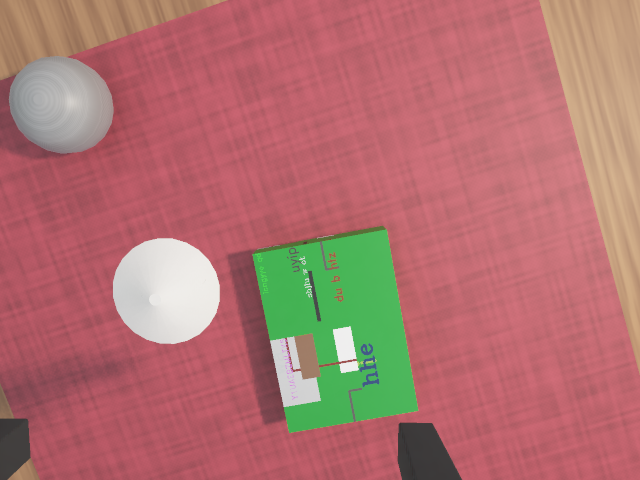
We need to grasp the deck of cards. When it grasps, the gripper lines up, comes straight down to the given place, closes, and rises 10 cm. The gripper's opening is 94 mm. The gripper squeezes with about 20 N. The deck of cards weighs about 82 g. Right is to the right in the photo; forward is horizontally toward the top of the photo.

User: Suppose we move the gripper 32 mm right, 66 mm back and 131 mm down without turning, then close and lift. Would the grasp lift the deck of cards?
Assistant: No.
